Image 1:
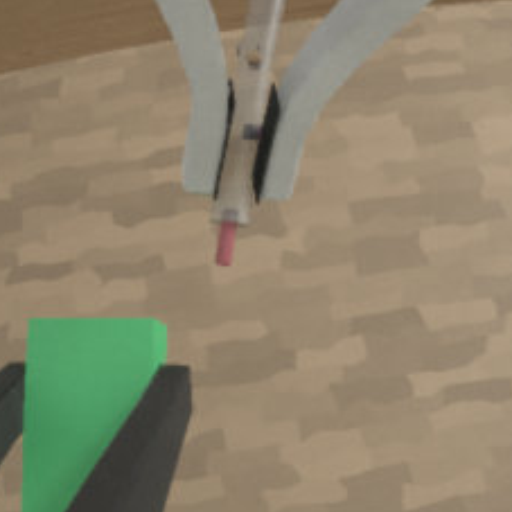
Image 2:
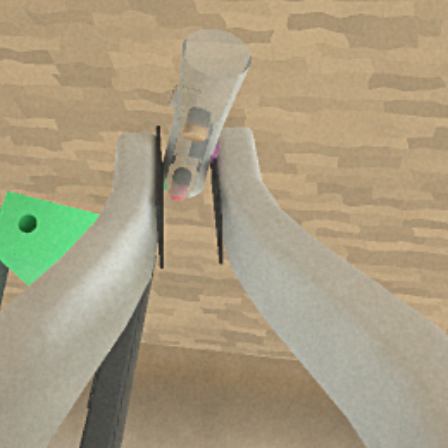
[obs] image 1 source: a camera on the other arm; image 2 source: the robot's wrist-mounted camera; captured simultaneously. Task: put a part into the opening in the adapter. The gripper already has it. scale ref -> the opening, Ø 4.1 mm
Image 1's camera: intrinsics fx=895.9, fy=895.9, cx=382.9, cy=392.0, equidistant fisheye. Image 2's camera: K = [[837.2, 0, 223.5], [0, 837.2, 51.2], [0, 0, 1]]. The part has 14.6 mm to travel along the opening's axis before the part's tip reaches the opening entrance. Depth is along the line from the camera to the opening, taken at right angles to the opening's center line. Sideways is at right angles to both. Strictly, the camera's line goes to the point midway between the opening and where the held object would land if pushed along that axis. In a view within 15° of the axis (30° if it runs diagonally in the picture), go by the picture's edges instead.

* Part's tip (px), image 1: (222, 264)
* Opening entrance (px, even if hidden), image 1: (69, 322)
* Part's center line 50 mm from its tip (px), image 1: (256, 56)
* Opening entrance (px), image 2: (27, 223)
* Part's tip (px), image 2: (177, 192)
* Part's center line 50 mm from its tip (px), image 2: (201, 107)
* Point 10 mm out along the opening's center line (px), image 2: (18, 211)
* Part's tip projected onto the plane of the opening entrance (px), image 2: (179, 211)
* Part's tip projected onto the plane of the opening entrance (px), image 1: (219, 330)
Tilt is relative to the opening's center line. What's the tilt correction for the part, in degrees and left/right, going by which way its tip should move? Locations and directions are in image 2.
4° right
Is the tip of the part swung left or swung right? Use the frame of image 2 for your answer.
It's swung left.
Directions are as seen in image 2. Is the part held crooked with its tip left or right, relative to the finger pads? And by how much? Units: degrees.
Left, 5°
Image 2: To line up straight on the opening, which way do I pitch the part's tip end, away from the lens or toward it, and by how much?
Toward the lens, 4°
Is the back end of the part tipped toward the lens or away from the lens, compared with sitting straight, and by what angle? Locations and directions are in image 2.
Toward the lens, 4°
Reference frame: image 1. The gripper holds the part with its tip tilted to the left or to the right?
The tip is tilted to the left.
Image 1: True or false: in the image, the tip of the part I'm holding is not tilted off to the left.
False
